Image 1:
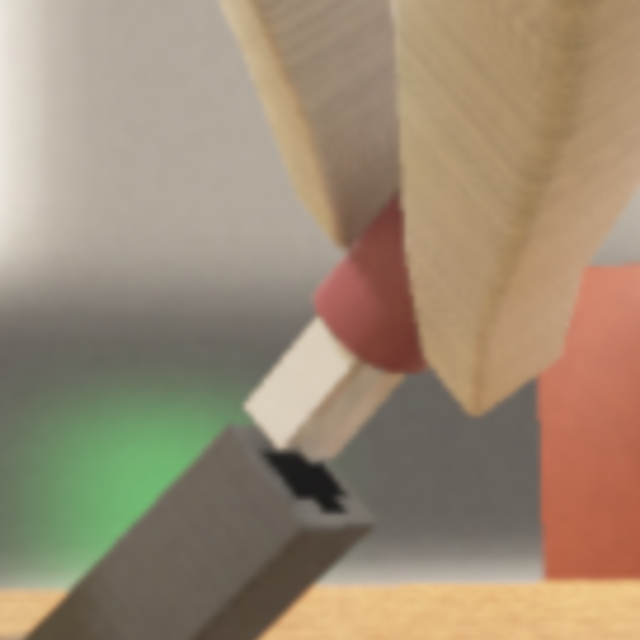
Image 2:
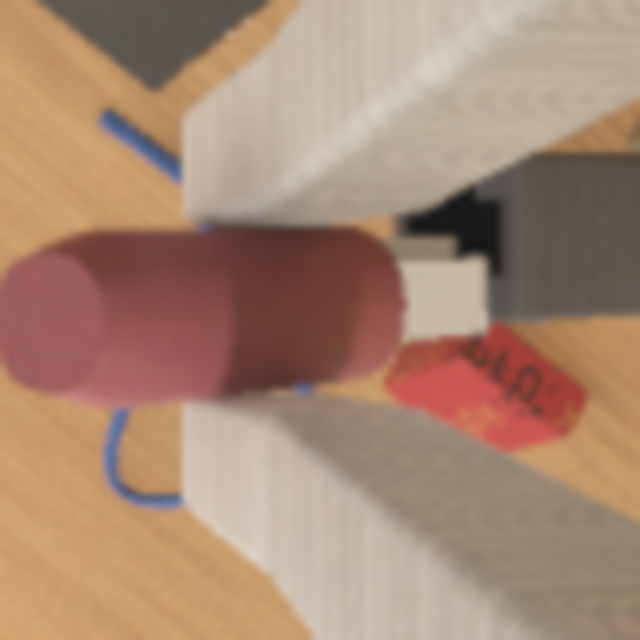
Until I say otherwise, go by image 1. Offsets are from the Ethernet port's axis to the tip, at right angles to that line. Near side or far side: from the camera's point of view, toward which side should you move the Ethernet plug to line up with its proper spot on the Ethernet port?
Near side
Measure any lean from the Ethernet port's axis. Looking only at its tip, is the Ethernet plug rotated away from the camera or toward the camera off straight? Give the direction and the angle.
Away from the camera, 8°
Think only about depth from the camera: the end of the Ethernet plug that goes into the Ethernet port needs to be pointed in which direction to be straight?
Toward the camera
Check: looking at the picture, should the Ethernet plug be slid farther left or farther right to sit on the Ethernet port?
Farther right
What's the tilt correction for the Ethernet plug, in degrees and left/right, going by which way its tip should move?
3° left
